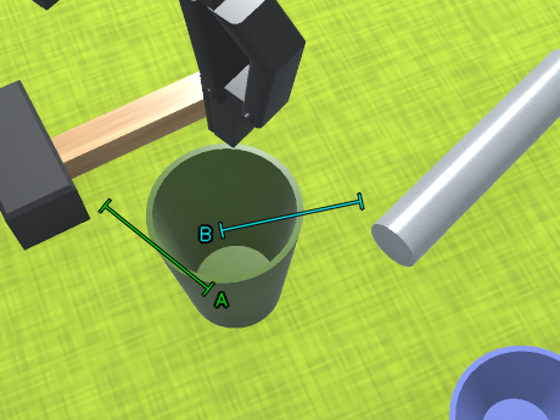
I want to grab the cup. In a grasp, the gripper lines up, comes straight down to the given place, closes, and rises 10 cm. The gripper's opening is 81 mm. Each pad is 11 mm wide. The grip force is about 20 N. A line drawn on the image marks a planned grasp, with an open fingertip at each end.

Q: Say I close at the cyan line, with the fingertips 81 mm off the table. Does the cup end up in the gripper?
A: Yes.
